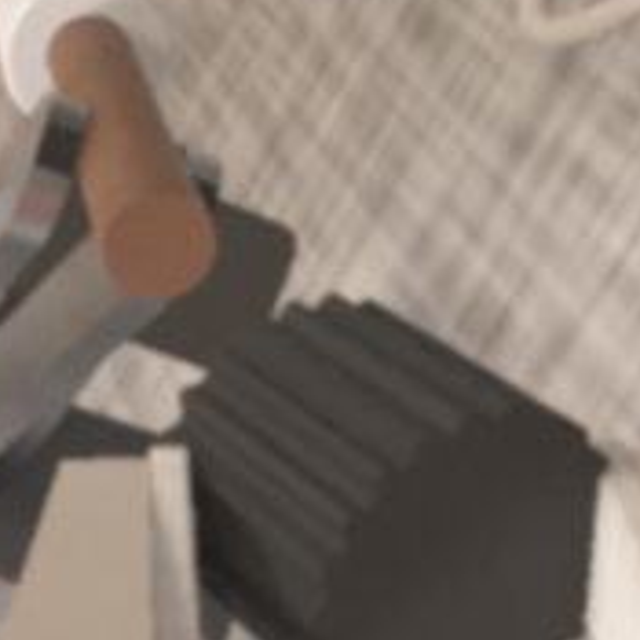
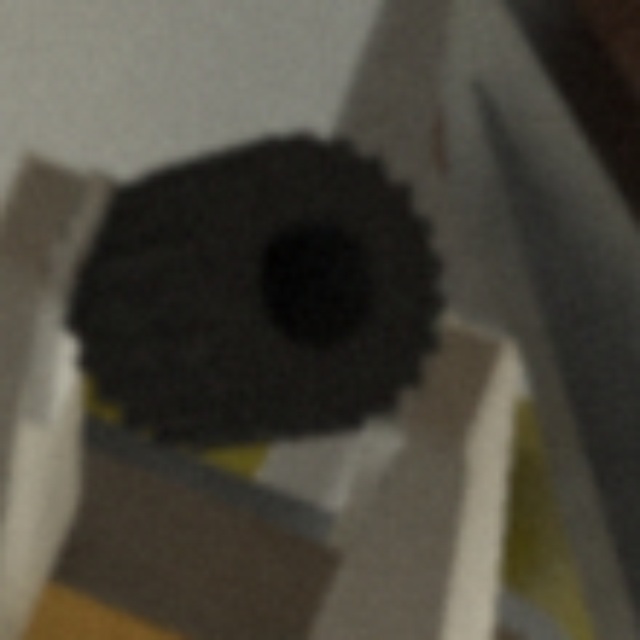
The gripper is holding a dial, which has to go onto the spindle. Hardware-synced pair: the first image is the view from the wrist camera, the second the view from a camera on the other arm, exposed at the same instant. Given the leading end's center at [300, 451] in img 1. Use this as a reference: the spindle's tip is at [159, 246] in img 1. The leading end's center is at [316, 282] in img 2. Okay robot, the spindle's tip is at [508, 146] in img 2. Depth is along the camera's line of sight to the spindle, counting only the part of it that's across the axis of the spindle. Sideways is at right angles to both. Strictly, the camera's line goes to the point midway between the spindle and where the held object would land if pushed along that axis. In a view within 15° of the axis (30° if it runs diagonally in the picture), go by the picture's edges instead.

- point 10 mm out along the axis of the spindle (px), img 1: [180, 305]
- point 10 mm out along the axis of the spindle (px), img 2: [459, 204]
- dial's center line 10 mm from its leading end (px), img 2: [232, 299]
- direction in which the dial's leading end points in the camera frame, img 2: [0.39, -0.15, -0.91]
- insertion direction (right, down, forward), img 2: [0.08, -0.32, -0.94]
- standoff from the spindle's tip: 29.8 mm
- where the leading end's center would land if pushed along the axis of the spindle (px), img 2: [441, 122]
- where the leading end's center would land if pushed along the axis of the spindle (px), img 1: [212, 247]
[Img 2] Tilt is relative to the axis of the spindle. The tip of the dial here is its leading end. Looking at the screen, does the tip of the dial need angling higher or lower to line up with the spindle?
Higher
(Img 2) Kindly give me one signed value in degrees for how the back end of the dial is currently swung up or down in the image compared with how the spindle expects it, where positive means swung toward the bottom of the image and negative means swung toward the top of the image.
-9°
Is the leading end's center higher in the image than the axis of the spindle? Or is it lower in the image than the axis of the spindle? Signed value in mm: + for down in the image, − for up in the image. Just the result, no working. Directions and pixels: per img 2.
-1.2
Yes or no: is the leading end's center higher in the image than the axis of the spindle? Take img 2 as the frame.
yes
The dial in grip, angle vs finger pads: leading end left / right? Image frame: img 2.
right
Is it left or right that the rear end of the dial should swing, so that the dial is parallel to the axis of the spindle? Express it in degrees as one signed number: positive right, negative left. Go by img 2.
19
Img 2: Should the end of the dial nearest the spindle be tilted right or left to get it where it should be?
left
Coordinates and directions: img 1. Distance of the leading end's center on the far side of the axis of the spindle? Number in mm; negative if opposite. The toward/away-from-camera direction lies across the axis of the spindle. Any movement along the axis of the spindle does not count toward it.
1.5
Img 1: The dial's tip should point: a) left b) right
b
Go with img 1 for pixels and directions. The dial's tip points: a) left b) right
a
